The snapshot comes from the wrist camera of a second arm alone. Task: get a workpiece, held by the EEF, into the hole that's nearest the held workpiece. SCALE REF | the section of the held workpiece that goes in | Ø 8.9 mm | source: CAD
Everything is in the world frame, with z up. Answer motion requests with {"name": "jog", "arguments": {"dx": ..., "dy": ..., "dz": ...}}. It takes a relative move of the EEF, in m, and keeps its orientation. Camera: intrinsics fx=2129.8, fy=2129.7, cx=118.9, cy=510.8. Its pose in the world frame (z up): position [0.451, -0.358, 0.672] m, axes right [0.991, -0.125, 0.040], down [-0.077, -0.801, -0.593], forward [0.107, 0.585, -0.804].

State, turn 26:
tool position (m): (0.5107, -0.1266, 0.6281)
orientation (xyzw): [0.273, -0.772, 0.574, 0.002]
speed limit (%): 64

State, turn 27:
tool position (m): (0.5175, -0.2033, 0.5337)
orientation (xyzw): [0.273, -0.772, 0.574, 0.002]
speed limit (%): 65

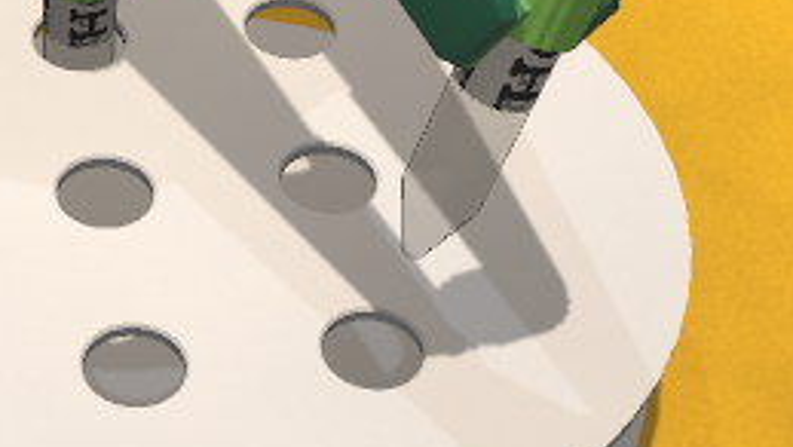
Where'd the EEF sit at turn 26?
(0.5107, -0.1266, 0.6281)
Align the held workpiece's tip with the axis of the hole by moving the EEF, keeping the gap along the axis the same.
{"name": "jog", "arguments": {"dx": -0.0030, "dy": -0.0027, "dz": 0.0000}}
